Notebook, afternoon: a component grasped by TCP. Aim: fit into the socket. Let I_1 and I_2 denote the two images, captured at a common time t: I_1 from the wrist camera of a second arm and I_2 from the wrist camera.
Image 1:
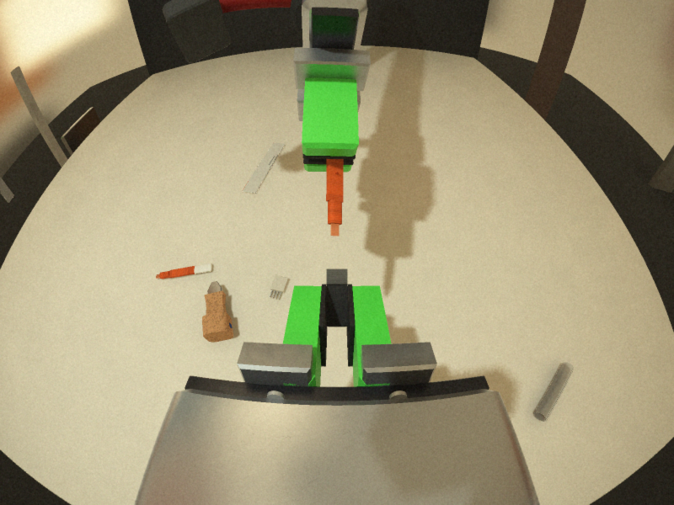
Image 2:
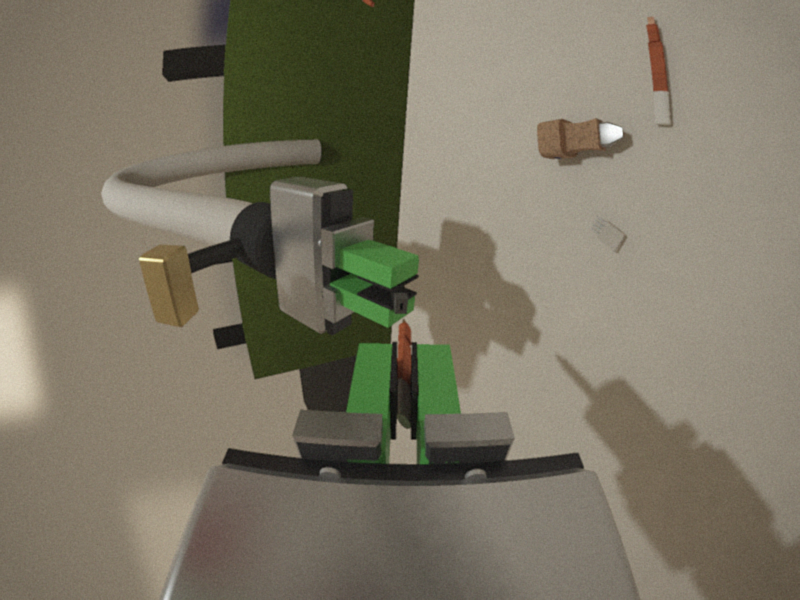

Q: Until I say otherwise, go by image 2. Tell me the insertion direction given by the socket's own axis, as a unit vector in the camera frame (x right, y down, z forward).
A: [-0.12, -0.49, 0.86]

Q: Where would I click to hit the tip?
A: (404, 321)

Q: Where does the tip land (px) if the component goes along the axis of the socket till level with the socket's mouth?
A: (400, 305)

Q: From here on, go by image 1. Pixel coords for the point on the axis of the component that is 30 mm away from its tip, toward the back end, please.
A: (334, 171)

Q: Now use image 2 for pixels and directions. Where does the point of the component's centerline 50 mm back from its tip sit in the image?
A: (404, 401)

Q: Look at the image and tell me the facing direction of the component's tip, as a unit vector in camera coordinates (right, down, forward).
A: [0.02, -0.49, 0.87]

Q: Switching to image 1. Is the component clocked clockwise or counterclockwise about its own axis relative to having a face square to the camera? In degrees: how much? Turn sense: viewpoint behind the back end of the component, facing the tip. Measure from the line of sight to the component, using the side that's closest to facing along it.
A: Hard to tell from this view: somewhere between 9° clockwise and 46° counterclockwise. A closer look or another angle would help.

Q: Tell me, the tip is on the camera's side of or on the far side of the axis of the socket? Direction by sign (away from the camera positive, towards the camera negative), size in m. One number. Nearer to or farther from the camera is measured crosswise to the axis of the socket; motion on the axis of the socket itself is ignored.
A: -0.0004

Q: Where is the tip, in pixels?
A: (334, 235)

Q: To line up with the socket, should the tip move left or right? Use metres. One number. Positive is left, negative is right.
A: -0.0009

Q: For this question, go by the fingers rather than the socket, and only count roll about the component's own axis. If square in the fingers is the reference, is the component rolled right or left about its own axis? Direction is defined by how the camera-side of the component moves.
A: Right

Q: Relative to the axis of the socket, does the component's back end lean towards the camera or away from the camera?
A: Towards

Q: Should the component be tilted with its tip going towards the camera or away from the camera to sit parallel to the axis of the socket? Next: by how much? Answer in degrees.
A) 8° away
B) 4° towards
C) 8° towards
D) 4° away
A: C

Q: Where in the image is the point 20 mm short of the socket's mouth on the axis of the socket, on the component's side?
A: (337, 225)

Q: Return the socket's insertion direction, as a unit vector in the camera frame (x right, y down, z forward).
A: [0.00, 0.97, -0.23]

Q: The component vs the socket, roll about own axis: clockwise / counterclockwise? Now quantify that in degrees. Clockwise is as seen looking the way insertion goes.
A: Hard to tell from this view: probably between 21° counterclockwise and 53° counterclockwise. I'd look again from closer, or from another side.

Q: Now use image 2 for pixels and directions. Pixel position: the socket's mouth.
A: (401, 306)

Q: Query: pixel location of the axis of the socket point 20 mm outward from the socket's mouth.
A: (407, 329)

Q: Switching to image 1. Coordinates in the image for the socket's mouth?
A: (337, 270)

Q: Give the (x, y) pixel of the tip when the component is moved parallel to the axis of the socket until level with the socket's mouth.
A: (334, 270)

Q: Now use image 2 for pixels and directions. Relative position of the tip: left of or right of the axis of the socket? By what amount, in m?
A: Left, 0.0002 m
